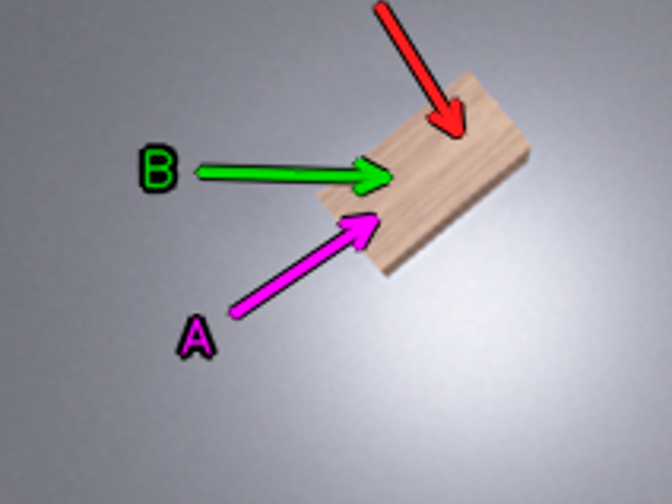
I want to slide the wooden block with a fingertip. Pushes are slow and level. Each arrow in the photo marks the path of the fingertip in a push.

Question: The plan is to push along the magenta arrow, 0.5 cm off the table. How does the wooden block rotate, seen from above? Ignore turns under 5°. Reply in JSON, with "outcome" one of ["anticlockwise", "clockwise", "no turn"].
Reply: {"outcome": "no turn"}

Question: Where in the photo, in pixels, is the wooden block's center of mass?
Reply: (426, 178)

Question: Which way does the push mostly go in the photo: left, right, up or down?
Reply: right

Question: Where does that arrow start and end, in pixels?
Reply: From (235, 313) to (372, 220)
